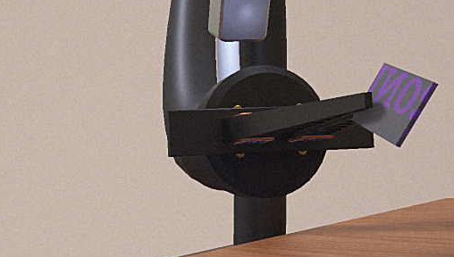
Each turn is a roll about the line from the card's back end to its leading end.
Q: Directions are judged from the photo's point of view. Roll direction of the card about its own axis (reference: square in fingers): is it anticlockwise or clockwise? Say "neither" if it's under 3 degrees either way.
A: clockwise
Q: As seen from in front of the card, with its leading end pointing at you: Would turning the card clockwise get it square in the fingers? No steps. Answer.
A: no
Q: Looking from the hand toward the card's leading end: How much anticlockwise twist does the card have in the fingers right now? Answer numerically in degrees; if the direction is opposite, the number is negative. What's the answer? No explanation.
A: 25
